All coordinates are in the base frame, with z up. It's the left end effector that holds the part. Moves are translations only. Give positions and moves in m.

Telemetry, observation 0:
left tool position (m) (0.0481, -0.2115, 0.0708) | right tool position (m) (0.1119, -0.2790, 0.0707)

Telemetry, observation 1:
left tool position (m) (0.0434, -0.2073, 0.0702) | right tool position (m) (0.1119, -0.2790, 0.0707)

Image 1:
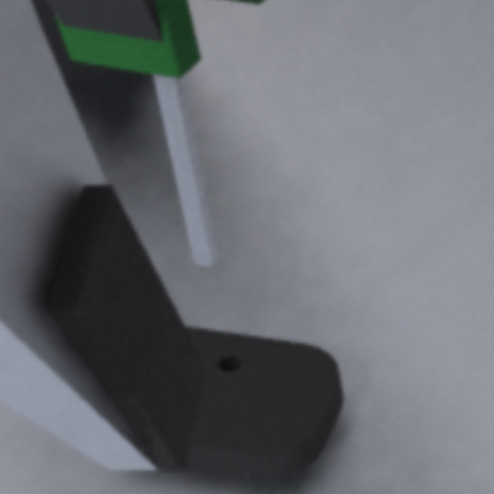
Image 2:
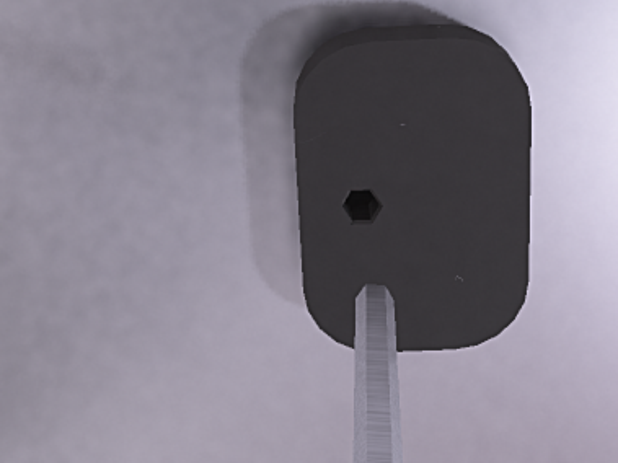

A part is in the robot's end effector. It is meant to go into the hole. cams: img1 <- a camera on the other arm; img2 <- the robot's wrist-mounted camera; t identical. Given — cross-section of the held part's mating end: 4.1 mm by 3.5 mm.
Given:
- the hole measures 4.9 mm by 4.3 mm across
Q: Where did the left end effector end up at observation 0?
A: (0.0481, -0.2115, 0.0708)
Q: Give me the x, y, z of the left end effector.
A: (0.0434, -0.2073, 0.0702)
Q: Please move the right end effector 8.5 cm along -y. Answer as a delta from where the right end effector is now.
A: (0.0000, -0.0850, 0.0000)
